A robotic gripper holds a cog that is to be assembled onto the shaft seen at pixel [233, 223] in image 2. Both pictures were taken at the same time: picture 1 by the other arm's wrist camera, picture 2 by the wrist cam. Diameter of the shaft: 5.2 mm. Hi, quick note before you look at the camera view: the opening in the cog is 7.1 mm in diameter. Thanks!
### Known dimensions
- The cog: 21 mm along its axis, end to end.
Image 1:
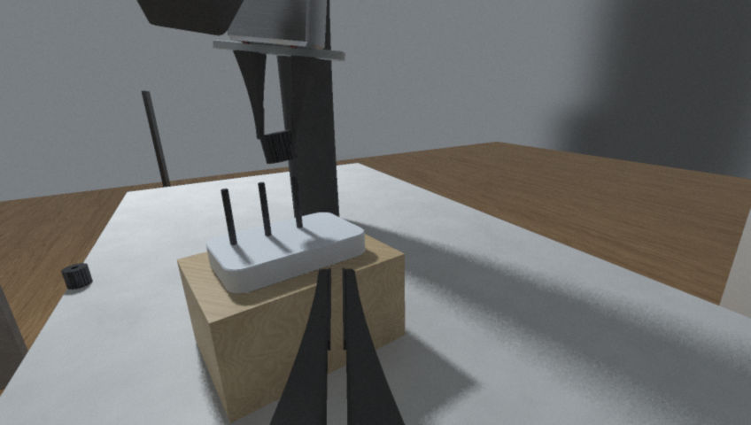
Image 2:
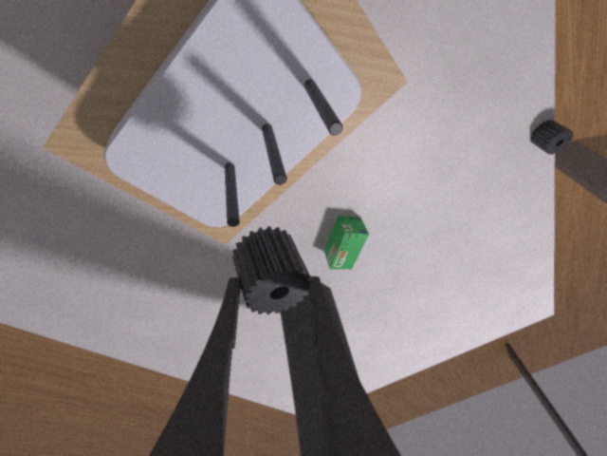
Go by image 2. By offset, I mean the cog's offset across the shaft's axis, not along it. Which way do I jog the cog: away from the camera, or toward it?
toward
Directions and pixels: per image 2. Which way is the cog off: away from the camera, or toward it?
away
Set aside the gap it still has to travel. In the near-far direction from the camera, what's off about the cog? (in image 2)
It's too far from the camera.
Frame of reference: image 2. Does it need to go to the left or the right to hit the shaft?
left
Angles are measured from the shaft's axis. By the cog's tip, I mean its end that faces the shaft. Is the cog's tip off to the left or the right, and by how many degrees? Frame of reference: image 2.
The left, 9°
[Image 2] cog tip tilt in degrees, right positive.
-9
